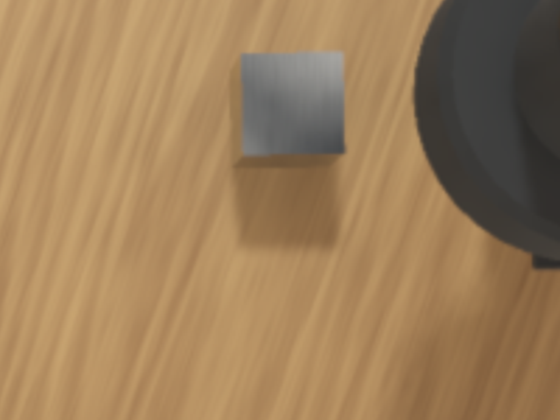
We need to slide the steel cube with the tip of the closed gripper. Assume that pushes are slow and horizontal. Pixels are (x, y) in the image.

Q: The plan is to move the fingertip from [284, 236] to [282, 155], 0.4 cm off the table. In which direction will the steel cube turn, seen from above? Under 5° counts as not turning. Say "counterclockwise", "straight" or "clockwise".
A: straight
